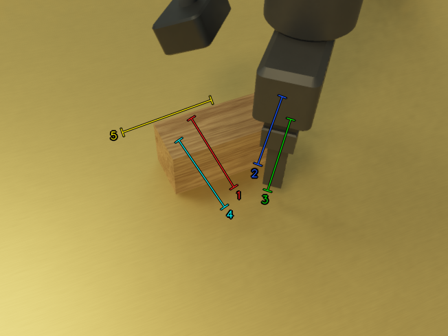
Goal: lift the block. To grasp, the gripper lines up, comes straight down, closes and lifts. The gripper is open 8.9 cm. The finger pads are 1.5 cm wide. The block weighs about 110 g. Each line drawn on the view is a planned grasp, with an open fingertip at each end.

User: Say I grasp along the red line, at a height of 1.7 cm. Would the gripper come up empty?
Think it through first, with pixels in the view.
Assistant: Open fingertips: [191, 118] and [233, 187]
Way in: clear.
The fingers overlap it by 2.7 cm from their tips.
Width at the pads: 4.3 cm
Once gripped, the pads press on it head-on.
Weight: about 110 g
Center of mass: [217, 142], 0.7 cm horizontally from the middle of where it's gripped
The pads can hold that.
Answer: No.
